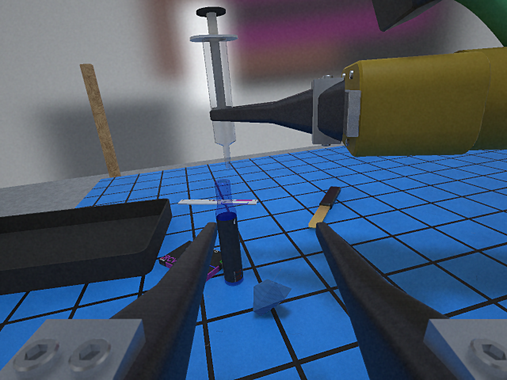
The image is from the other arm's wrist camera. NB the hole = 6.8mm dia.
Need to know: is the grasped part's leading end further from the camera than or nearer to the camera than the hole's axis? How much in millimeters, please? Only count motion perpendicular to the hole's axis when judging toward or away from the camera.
Unclear from this view: somewhere between 11.0 mm nearer and 1.0 mm further. I'd look again from closer, or from another side.
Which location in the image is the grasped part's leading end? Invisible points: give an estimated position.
[228, 167]
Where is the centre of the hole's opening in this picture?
[222, 181]
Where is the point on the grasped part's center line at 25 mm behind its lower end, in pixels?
[224, 135]
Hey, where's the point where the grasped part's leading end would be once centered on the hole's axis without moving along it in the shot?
[220, 167]
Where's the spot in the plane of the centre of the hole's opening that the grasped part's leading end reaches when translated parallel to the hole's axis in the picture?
[230, 181]
